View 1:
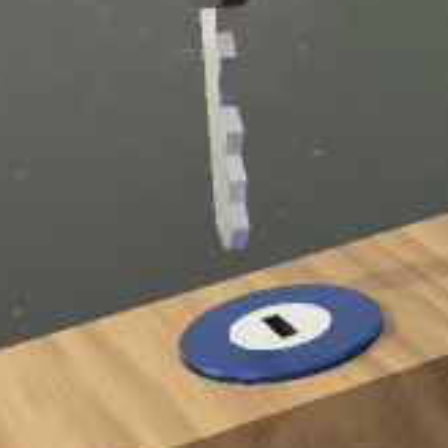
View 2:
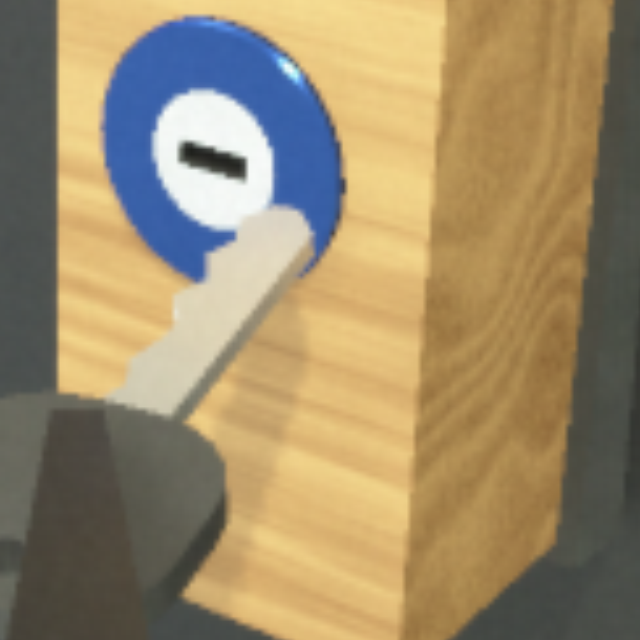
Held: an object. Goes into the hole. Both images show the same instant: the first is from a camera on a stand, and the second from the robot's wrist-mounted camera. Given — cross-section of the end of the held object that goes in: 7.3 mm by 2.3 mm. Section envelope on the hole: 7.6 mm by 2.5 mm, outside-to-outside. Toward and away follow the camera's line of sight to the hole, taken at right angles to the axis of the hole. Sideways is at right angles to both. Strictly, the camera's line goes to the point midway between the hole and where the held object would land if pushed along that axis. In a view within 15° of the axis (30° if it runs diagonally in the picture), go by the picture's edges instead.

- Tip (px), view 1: [234, 247]
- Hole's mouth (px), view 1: [280, 326]
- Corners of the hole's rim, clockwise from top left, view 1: [260, 319], [278, 313], [300, 333], [282, 339]
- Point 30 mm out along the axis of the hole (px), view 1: [238, 99]
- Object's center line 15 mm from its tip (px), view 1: [226, 132]
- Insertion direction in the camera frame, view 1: [0.12, 0.86, 0.49]
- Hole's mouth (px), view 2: [213, 160]
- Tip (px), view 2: [288, 218]
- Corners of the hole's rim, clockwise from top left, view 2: [180, 138], [248, 157], [247, 183], [179, 163]
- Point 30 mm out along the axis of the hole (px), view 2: [6, 271]
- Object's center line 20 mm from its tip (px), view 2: [186, 345]
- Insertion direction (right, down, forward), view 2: [0.61, -0.34, 0.71]
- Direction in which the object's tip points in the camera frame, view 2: [0.47, -0.53, 0.70]
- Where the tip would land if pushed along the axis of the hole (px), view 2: [331, 193]
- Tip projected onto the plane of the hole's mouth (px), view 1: [244, 295]
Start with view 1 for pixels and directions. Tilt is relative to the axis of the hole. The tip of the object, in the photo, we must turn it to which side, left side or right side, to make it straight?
right
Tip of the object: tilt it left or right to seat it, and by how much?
Right by 7°
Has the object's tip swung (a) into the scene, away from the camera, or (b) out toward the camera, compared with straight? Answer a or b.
b
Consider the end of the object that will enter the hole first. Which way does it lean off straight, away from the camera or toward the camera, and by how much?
Toward the camera, 12°
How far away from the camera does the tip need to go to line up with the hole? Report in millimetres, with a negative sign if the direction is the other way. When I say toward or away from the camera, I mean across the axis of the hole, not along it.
-12.1
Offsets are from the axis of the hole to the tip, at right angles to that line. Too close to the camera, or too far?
Too far.
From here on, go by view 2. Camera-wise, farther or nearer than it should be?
Nearer
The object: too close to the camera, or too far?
Too close
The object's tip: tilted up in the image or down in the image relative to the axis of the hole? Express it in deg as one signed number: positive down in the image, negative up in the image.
-13
